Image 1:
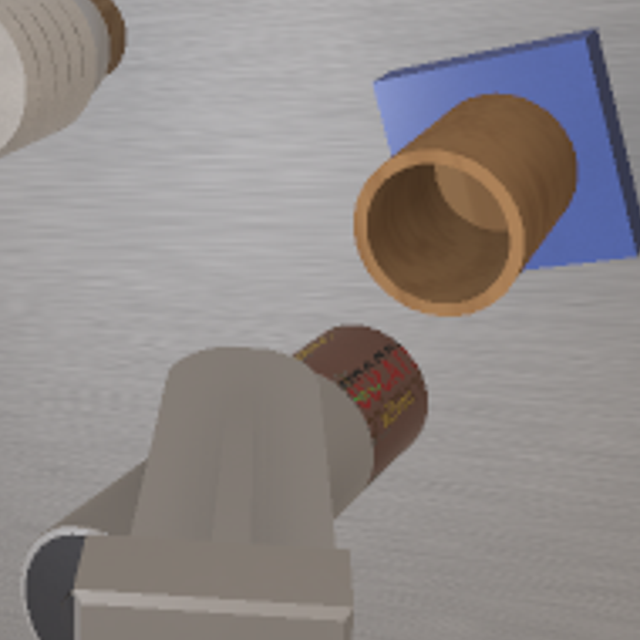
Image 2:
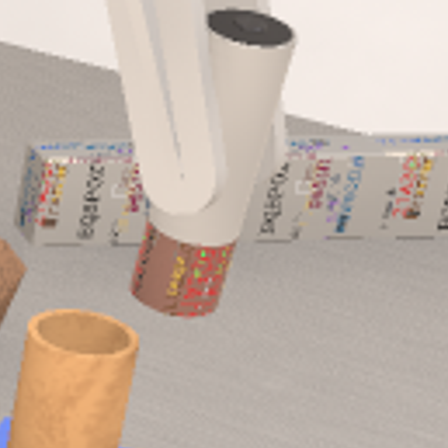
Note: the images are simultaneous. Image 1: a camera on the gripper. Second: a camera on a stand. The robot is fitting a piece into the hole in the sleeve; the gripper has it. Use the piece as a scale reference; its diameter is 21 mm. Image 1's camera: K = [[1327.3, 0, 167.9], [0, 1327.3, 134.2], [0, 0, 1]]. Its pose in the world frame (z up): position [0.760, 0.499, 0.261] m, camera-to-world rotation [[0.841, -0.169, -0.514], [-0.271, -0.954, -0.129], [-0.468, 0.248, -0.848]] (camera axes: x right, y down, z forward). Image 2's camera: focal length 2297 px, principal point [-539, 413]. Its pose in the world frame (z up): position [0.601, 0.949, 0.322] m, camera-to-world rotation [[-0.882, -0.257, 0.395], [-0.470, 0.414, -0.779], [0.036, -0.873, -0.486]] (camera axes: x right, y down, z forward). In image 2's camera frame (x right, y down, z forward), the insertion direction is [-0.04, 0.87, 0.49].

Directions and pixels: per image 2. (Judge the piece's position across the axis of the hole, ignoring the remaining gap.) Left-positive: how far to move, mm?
18.6 mm
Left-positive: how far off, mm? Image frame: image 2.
-18.6 mm
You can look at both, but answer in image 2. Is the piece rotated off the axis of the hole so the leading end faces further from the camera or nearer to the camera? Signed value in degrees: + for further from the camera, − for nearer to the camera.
4
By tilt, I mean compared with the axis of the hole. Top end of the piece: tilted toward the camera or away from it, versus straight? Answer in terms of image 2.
Toward
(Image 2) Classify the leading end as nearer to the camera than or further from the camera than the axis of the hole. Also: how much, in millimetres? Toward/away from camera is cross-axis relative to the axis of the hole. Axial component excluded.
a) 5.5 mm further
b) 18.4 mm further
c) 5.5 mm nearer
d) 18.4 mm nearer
b
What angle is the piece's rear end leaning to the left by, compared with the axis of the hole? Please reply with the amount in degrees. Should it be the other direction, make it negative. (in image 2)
-3
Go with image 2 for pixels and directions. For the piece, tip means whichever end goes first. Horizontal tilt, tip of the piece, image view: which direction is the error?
Left
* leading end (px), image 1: [364, 389]
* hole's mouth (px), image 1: [436, 234]
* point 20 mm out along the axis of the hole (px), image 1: [392, 280]
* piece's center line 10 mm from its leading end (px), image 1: [335, 414]
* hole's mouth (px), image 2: [83, 333]
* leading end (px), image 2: [173, 295]
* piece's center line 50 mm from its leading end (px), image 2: [226, 107]
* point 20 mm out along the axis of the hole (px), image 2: [98, 257]
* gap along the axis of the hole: 5.4 mm
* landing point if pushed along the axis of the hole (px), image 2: [169, 315]
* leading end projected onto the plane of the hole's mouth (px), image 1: [376, 375]
